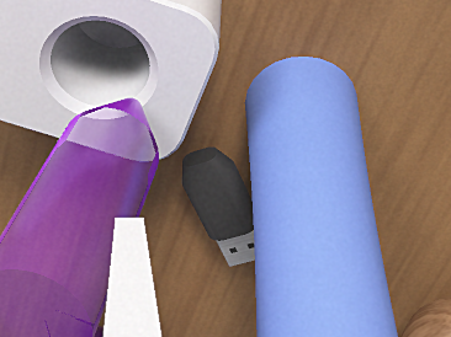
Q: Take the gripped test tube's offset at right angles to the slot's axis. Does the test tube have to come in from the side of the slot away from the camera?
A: Yes
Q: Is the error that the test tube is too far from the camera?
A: Yes
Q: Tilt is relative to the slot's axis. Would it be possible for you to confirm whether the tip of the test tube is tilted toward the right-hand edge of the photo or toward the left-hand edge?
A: It is tilted toward the right-hand edge.
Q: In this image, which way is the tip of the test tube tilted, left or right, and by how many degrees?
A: Right, 7 degrees
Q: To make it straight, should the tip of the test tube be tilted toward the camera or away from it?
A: The tip should be tilted 2° toward the camera.
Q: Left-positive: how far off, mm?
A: -8.6 mm
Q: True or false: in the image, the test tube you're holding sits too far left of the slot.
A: False
